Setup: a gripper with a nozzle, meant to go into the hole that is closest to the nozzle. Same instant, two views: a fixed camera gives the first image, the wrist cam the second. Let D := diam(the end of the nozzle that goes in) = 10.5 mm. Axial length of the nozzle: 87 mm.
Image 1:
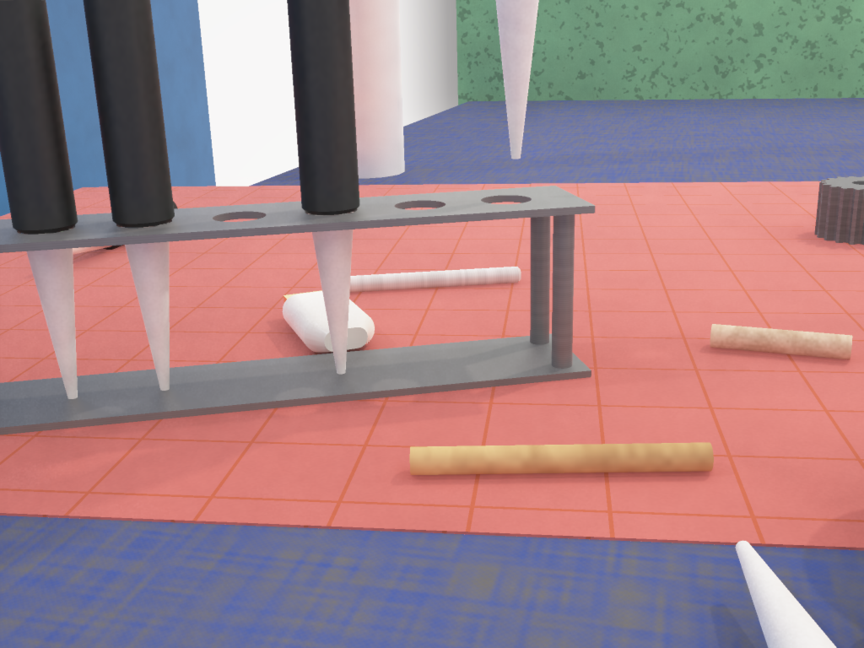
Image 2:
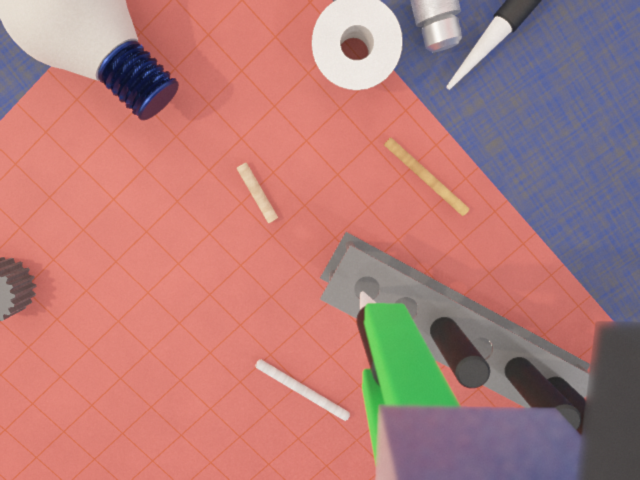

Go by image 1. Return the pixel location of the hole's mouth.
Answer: (506, 199)
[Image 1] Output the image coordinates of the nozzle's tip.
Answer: (515, 158)
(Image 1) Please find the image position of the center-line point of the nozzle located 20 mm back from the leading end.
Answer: (516, 70)
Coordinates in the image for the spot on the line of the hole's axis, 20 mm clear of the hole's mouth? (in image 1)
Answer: (505, 112)
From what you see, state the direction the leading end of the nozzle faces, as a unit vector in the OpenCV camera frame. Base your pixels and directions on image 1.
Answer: [0.02, 0.94, 0.35]
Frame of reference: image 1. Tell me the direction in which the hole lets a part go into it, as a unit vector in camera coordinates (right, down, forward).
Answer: [0.03, 0.95, 0.31]
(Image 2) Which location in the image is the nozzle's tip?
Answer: (362, 293)
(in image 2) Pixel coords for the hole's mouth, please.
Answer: (367, 288)
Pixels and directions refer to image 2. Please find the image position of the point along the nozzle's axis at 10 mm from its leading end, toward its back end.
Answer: (365, 299)
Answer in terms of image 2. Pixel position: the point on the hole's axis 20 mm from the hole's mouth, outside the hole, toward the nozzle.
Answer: (371, 301)
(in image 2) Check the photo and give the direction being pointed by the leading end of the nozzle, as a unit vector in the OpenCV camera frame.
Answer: [-0.02, -0.14, 0.99]
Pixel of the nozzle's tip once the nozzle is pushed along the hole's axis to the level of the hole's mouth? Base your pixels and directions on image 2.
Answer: (360, 288)
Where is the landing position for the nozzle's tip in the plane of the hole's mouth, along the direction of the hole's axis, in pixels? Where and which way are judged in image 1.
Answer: (515, 198)
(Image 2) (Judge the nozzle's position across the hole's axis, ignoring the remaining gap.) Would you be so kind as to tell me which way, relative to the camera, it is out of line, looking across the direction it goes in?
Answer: Toward the camera
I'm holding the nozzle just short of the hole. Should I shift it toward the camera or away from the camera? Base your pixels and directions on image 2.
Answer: I should shift it away from the camera.
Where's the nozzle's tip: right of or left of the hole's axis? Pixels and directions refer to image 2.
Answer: Left
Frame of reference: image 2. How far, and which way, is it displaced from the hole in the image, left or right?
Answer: 3 mm left
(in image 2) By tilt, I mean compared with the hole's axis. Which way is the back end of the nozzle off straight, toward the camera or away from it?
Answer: Toward the camera, by 1.7°.
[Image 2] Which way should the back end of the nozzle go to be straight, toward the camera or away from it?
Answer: Away from the camera, by 1.7°.
